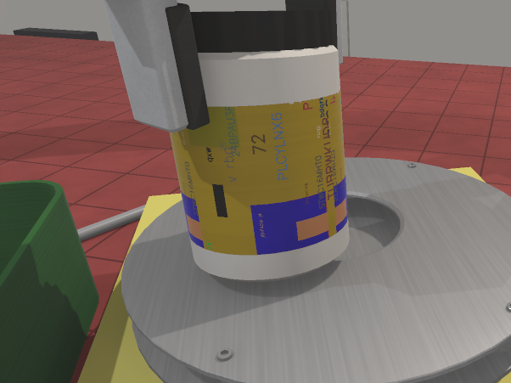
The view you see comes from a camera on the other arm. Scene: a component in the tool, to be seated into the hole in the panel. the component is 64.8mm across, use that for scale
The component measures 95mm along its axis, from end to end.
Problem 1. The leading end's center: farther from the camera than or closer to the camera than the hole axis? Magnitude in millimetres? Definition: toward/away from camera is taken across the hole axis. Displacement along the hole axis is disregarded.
Closer, 24.8 mm
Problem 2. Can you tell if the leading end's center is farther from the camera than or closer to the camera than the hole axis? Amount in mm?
Closer, 24.8 mm
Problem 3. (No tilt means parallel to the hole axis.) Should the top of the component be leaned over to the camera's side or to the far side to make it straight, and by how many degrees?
To the camera's side, 7 degrees.
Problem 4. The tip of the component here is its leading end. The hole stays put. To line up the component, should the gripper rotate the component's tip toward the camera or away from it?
Rotate the tip 7° away from the camera.
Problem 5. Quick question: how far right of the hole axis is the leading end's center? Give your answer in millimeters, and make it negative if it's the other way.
-27.2
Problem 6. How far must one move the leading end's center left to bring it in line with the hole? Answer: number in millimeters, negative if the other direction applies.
-27.2
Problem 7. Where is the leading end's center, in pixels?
[274, 247]
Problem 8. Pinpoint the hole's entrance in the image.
[332, 221]
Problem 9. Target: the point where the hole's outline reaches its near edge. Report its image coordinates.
[339, 258]
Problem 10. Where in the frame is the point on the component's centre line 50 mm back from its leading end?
[260, 132]
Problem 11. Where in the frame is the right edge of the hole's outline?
[399, 216]
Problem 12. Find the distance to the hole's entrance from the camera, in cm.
25.1 cm
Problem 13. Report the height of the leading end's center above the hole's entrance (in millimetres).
3.6 mm
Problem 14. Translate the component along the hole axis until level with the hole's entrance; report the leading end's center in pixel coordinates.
[275, 254]
